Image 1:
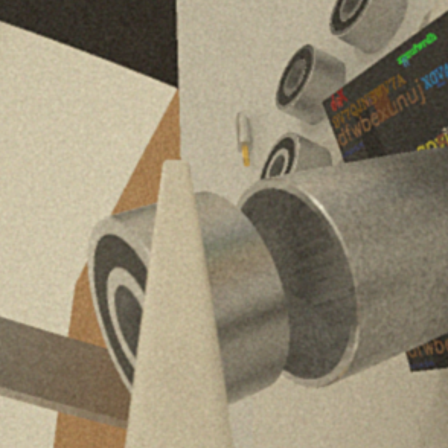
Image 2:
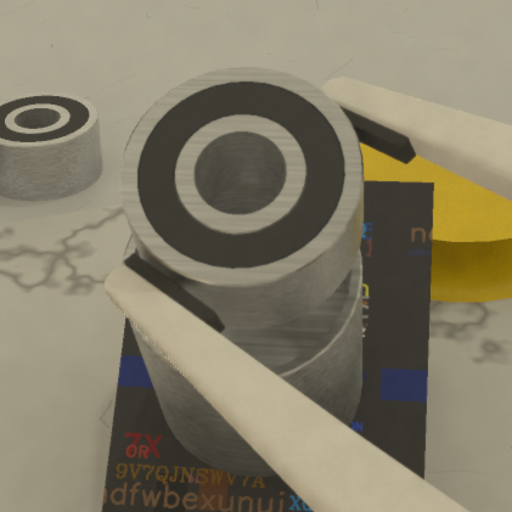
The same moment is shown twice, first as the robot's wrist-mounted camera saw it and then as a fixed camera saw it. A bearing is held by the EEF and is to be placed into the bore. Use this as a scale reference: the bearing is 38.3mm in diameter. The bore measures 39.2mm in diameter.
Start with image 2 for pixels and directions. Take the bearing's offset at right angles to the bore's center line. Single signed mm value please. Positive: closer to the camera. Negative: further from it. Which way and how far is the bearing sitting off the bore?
-1

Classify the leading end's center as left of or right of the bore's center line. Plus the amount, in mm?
3 mm right

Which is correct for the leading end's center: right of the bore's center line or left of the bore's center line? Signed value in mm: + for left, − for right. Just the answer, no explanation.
-3

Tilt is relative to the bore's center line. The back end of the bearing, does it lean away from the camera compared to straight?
No

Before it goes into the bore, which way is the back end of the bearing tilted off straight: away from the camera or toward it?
The back end is tilted 2.9° toward the camera.
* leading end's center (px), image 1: [223, 293]
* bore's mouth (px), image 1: [284, 285]
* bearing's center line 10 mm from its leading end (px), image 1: [176, 309]
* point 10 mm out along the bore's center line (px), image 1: [243, 298]
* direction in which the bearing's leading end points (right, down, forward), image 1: [0.86, -0.29, 0.41]
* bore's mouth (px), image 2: [239, 271]
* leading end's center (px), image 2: [248, 222]
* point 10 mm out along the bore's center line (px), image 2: [235, 245]
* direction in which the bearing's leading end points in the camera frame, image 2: [0.14, 0.35, 0.93]
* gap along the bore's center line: 15 mm
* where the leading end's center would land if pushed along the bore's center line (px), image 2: [254, 261]
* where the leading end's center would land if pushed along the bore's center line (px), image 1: [288, 274]

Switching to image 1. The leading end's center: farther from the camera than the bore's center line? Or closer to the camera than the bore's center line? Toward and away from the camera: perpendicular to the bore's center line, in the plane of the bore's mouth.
closer

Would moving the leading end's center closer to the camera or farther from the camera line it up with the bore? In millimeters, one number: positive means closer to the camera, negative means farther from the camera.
-2
